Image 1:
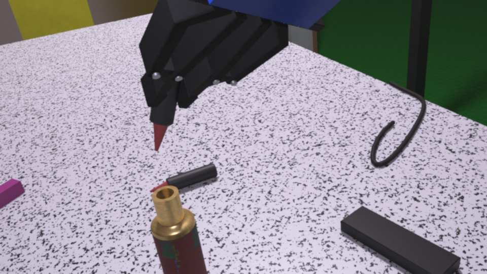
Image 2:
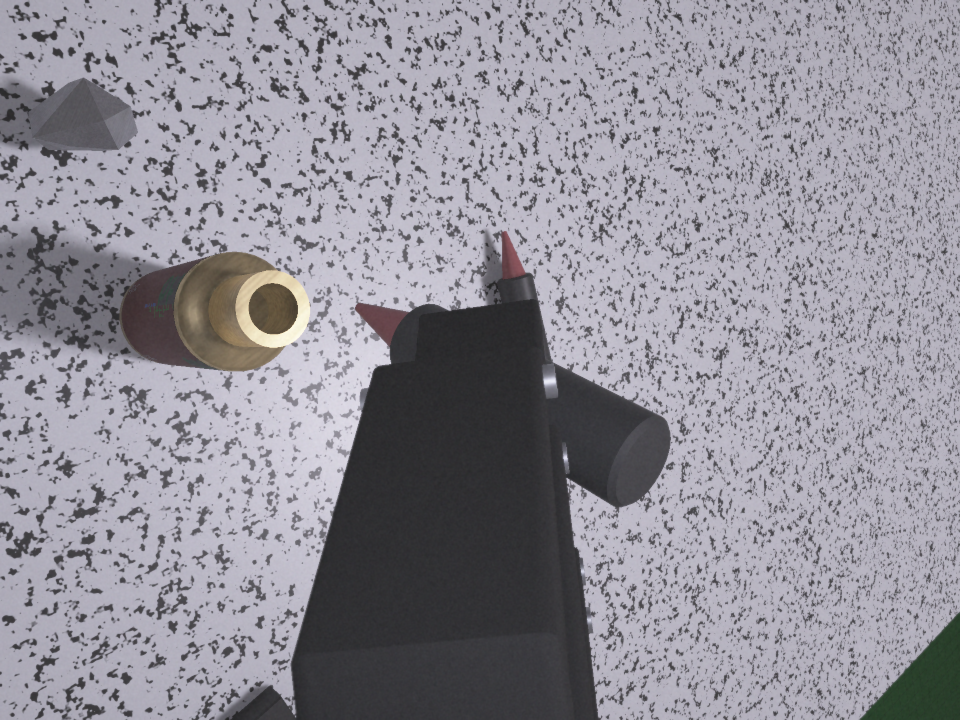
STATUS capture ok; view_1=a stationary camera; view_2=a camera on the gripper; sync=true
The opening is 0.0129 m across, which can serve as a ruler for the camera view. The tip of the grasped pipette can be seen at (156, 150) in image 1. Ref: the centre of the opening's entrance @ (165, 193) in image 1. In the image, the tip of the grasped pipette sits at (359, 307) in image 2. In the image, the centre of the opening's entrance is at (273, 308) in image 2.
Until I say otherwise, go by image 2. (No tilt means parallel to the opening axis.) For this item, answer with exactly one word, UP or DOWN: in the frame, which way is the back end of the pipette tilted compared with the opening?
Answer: DOWN
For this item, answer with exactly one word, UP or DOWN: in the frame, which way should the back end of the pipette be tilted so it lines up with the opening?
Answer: UP
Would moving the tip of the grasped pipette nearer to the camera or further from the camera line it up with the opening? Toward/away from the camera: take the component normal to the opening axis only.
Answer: nearer
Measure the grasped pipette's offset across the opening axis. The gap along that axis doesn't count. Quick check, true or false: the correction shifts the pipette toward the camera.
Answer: True
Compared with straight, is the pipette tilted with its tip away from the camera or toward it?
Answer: It's tilted with its tip toward the camera.
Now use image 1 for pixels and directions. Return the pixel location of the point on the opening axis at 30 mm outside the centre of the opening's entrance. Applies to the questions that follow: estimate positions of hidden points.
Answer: (155, 158)
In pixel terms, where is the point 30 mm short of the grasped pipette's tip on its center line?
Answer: (163, 109)
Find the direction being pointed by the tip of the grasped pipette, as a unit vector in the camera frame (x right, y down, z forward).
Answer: [-0.21, 0.95, 0.25]
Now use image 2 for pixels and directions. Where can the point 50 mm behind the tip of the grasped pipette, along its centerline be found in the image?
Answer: (520, 396)
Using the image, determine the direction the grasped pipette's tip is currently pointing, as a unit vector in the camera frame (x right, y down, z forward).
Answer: [-0.69, -0.37, 0.62]
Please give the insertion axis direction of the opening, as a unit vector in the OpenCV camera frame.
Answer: [-0.59, -0.02, 0.81]
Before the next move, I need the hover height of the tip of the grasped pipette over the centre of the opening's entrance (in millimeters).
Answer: 31.5 mm
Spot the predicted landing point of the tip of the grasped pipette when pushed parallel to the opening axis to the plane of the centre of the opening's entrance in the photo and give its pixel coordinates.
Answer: (302, 311)
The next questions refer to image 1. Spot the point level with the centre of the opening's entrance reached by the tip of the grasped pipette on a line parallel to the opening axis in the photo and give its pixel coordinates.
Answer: (165, 187)
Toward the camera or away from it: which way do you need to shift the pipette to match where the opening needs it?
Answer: Toward
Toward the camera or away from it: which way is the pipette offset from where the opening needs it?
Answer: Away
